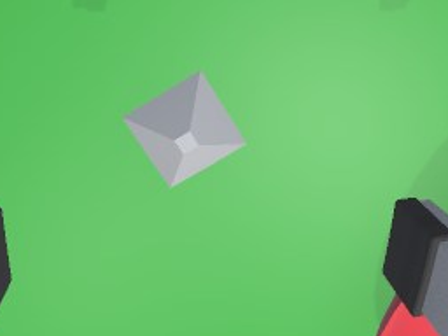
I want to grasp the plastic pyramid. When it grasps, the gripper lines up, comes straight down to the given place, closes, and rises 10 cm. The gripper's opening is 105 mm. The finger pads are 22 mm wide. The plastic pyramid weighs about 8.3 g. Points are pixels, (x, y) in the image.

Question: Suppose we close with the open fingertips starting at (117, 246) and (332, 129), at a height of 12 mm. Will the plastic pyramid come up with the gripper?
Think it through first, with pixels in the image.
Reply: Way in: clear.
Between the pads: nothing. They close 10 mm short of it.
Answer: No
